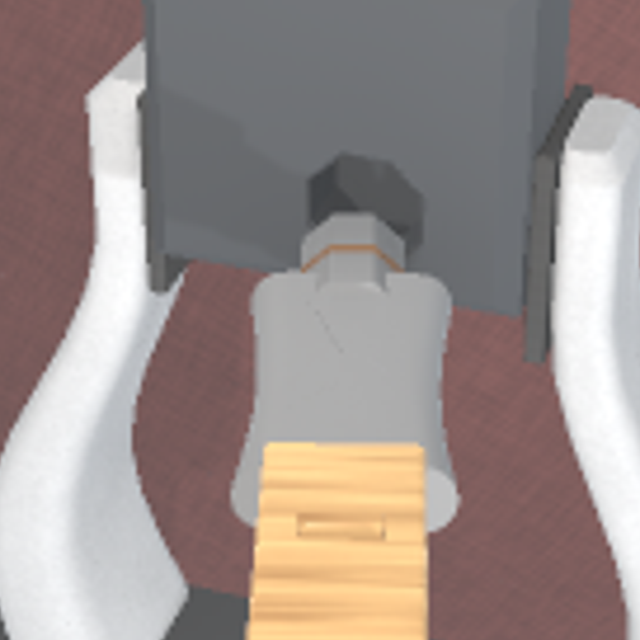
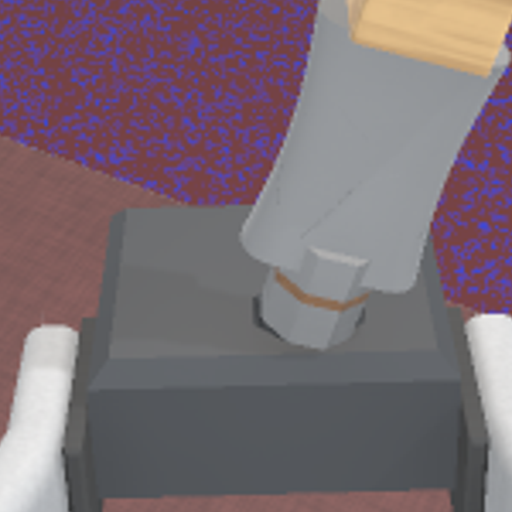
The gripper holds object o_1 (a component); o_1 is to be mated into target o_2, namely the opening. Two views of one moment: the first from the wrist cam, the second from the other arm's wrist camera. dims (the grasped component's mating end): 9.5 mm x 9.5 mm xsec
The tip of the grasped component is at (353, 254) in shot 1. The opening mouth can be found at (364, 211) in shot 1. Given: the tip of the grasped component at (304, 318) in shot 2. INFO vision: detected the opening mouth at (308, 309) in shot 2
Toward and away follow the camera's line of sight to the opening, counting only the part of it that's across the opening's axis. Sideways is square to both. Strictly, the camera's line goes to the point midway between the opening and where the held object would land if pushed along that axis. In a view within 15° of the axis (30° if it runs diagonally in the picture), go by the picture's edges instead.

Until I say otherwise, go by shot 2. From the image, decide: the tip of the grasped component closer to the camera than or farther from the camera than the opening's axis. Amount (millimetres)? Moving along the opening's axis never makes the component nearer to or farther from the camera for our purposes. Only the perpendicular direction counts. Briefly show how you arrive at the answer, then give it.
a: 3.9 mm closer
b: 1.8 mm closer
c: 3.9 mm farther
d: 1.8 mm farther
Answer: Shot 2: tip at (304, 318), opening at (308, 309)
Shot 1: tip at (353, 254), opening at (364, 211)
Let g be the gap along the axis, d the offset away from shot 2's camera, and s the offset to the right in shot 2
s ≈ -0.4 mm
In shot 2 it looks -0.9 mm out along the axis: 0.83 g + 0.56 d = -0.9
In shot 1 it looks 3.9 mm out along the axis: 0.56 g - 0.74 d - 0.37 s = 3.9
Solving: g = 1.5 mm, d = -3.9 mm
Answer: a
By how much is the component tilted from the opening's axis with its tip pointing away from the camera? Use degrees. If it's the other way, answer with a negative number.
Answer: +4
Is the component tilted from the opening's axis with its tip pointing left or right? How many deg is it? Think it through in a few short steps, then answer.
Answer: Tip at (304, 318)
30 mm back along its center line: (399, 72)
If it were straight, that would be at (302, 51)
The difference has a component of 96.5 px right
At about 10.84 px/mm, that's 96.5 / 10.84 = 8.9 mm
Its back end leans asin(8.9 / 30) = 17° that way, so its tip points left
Answer: 17° left
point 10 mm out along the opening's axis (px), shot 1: (329, 263)
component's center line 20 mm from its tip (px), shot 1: (348, 386)
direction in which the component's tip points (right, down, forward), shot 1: [0.03, -0.56, 0.83]
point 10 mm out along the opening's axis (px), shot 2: (308, 228)
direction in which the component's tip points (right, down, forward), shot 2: [-0.28, 0.78, 0.56]
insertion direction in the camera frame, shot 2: [0.02, 0.85, 0.53]
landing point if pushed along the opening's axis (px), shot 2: (305, 330)
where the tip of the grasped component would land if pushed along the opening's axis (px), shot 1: (358, 246)
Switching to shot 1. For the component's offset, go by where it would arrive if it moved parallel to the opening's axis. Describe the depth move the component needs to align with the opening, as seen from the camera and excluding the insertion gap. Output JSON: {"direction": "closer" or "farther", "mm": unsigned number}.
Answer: {"direction": "closer", "mm": 3.7}
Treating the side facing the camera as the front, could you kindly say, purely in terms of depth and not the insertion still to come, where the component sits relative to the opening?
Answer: Behind it
